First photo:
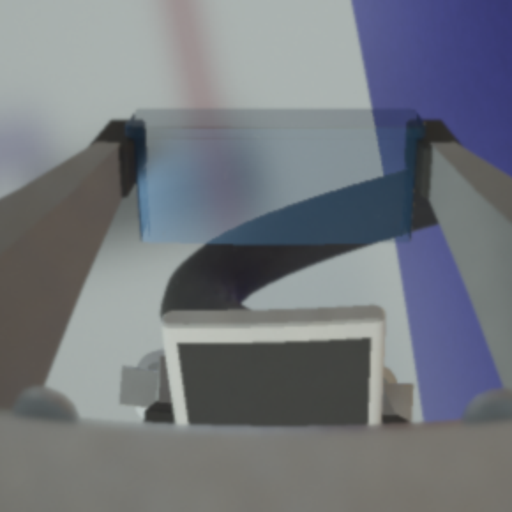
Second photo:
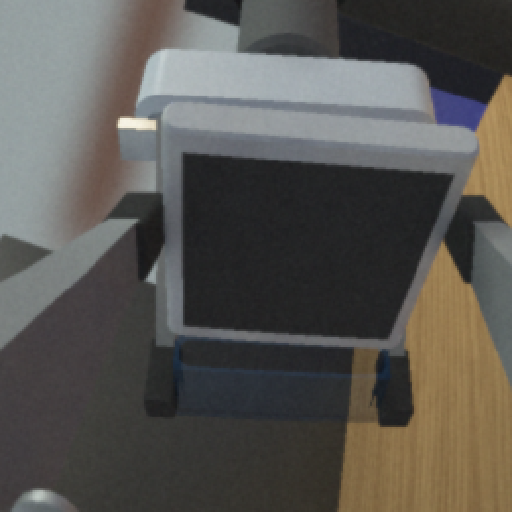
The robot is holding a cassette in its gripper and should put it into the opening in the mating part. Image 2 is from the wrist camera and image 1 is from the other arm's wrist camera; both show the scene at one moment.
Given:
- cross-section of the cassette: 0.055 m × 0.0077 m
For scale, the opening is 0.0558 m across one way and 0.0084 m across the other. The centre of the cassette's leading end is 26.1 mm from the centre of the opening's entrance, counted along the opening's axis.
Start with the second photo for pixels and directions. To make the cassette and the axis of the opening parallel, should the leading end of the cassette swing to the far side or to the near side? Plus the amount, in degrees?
1° to the near side

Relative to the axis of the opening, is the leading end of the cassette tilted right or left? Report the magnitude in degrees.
2° left

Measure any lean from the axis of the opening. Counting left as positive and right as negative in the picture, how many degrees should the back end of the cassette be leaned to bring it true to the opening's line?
2°
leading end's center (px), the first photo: (272, 316)
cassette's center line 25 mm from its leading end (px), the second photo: (296, 272)

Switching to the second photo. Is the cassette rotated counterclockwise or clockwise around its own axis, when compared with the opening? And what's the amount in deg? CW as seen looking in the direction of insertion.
0°
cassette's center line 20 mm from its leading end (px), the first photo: (276, 378)
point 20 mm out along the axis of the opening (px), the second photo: (287, 319)
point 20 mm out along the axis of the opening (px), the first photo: (275, 310)

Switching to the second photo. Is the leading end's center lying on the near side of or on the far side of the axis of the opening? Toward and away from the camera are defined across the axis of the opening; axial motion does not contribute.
near side

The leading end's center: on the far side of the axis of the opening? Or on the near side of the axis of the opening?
near side
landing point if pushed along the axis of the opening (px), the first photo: (272, 219)
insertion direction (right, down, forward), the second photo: [-0.08, 0.71, 0.70]
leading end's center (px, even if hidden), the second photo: (285, 330)
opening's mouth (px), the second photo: (282, 357)
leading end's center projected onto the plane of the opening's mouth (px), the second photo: (279, 380)
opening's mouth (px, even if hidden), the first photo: (275, 233)

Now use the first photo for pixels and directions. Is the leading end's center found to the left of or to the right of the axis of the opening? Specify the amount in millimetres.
1 mm left
